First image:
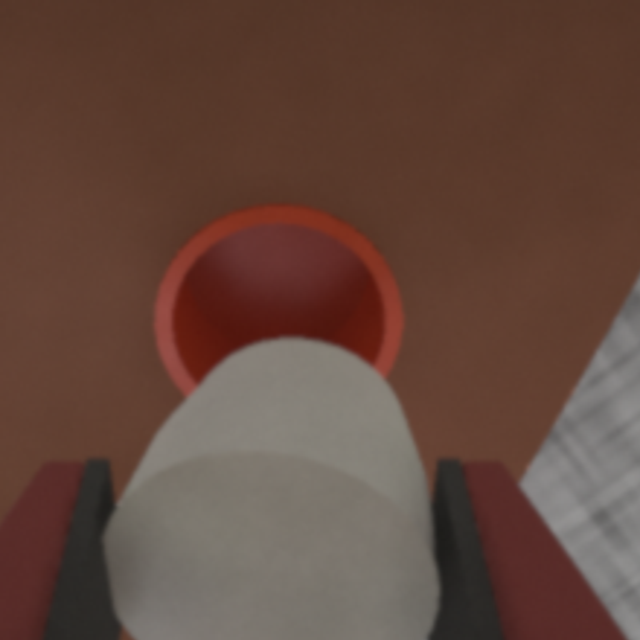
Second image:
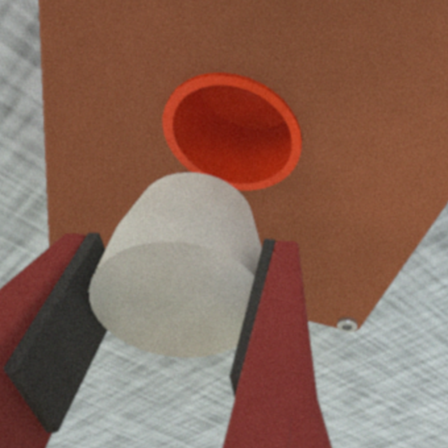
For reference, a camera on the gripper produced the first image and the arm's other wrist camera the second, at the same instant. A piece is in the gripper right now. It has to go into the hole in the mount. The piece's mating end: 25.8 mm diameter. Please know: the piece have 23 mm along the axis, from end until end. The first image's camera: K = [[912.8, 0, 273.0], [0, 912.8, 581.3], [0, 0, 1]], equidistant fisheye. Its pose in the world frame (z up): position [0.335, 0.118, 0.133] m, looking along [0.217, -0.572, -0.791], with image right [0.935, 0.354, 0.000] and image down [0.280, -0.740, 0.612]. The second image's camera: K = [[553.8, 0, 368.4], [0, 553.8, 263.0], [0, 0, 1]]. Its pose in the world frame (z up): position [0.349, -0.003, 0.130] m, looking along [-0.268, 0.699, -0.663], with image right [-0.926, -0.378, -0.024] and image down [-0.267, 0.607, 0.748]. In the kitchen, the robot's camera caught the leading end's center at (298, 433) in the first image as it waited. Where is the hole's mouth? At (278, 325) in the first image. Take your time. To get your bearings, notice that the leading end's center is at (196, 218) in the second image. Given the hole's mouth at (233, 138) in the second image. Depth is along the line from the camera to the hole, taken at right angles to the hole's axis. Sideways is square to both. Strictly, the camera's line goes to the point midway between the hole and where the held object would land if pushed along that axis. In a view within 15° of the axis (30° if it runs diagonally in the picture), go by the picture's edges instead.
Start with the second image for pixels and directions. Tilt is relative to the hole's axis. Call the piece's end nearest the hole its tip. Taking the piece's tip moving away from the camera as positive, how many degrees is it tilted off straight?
8°
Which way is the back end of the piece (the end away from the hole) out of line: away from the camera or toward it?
Toward it
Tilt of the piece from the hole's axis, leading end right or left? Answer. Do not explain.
Left
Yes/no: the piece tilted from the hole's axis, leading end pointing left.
Yes
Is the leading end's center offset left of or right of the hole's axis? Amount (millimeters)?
1.9 mm left
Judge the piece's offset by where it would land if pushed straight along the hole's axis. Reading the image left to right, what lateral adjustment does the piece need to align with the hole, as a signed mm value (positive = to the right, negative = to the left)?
+1.9 mm
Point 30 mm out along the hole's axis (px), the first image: (280, 441)
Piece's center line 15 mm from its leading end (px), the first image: (279, 530)
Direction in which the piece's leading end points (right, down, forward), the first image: [0.13, -0.68, 0.72]
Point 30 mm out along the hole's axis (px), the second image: (203, 232)
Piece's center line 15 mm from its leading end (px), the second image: (186, 272)
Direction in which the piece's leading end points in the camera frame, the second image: [-0.11, -0.68, 0.73]
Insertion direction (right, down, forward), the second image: [0.02, -0.75, 0.66]
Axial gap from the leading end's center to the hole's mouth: 27.0 mm
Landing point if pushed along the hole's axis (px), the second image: (224, 135)
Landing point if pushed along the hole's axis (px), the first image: (293, 331)
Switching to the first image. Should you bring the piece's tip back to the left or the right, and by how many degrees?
The left, 8°
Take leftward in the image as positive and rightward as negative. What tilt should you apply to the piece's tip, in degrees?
8°
